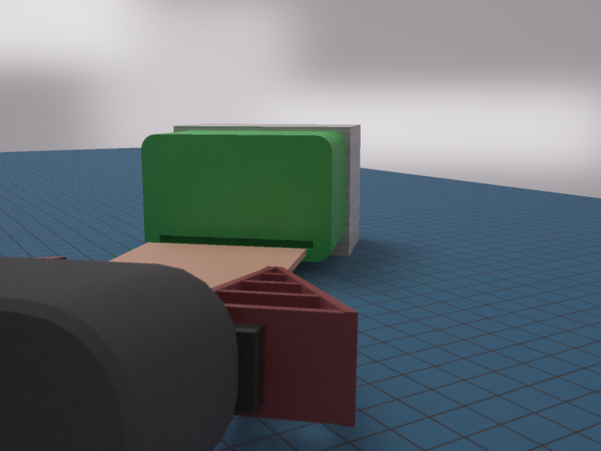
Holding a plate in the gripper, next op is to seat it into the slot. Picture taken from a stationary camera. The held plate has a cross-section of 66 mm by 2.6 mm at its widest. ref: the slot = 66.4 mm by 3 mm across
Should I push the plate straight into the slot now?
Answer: Yes. It's lined up and straight, so guide it straight in.
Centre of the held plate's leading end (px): x=225, y=248
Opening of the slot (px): x=234, y=242
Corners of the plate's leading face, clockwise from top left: x=148, y=242, x=305, y=248, x=305, y=255, x=148, y=248
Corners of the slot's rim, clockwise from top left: x=159, y=235, x=312, y=241, x=312, y=248, x=159, y=242
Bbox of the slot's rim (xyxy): [159, 235, 312, 248]
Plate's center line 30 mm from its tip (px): x=200, y=265
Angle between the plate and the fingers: 7.2°
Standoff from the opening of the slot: 13 mm
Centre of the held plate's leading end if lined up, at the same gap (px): x=225, y=248
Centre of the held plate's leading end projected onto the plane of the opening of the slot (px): x=234, y=242
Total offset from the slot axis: 0 mm
